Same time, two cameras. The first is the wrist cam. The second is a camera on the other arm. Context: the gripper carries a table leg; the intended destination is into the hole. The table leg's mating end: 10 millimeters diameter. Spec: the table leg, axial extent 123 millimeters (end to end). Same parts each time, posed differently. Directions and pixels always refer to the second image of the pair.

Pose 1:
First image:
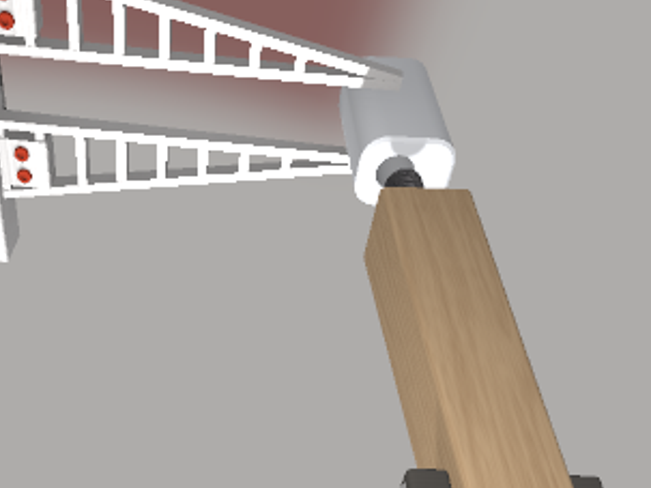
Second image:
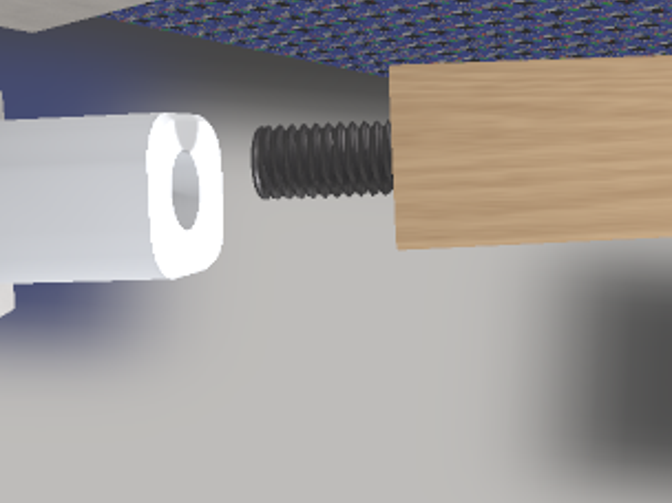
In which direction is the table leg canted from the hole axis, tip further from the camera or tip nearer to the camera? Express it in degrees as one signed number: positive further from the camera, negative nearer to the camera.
-1.3

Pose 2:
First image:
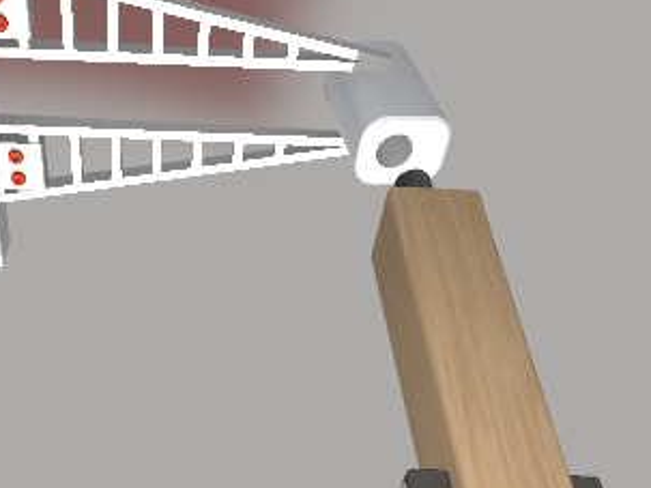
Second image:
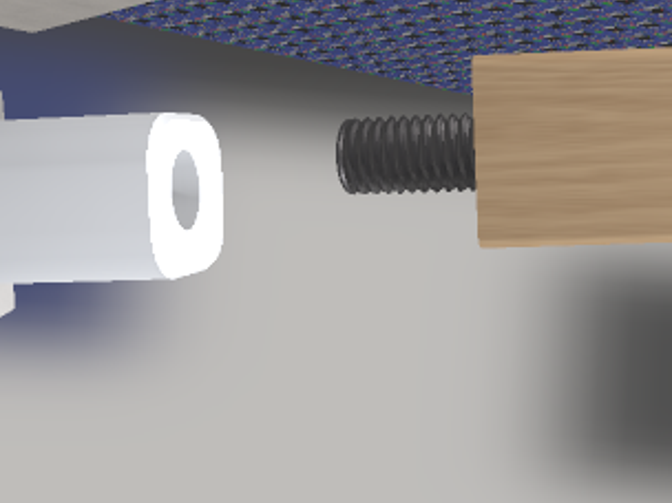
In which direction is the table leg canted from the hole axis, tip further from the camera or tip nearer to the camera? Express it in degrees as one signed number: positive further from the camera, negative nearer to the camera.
6.5

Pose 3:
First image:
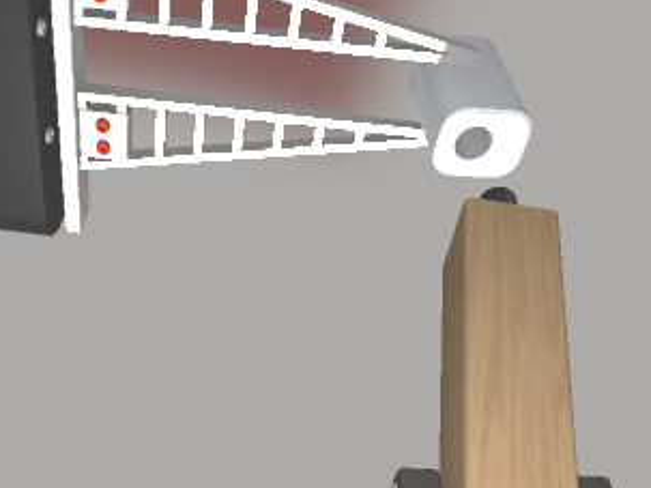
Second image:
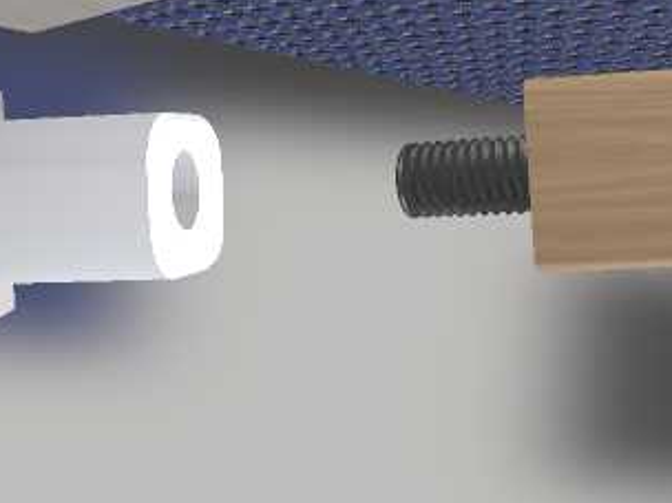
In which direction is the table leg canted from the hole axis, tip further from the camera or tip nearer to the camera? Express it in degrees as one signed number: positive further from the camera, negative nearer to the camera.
12.2

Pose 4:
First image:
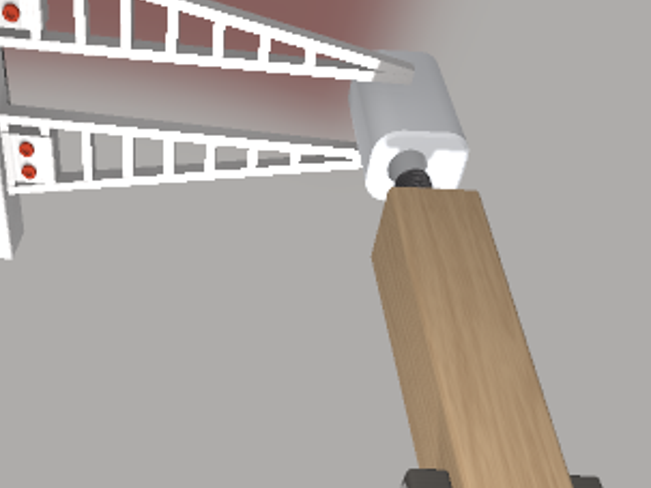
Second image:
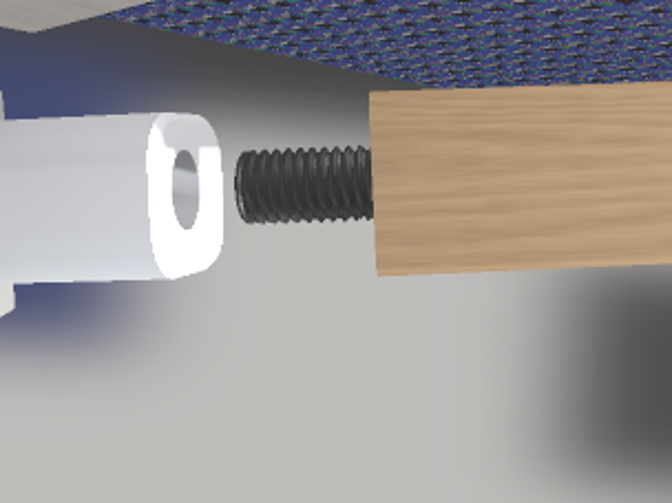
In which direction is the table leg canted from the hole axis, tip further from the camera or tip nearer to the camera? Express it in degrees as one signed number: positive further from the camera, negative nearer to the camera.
0.0

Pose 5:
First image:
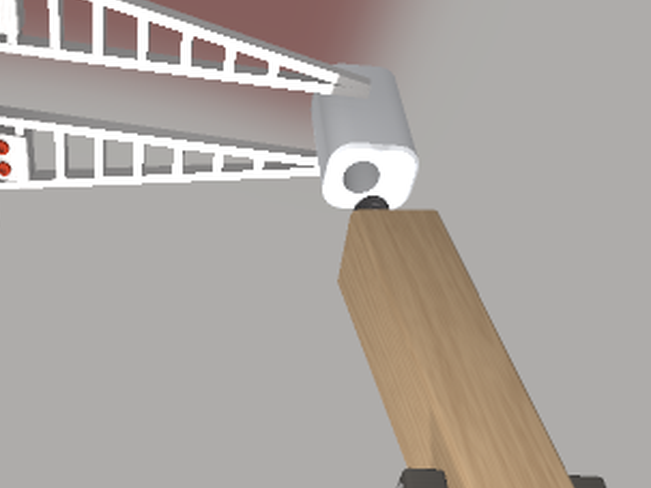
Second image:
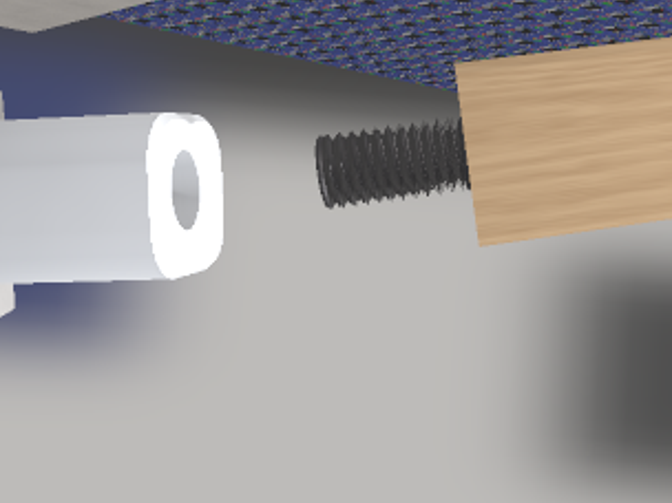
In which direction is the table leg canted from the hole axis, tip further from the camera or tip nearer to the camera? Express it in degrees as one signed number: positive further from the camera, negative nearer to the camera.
-4.8
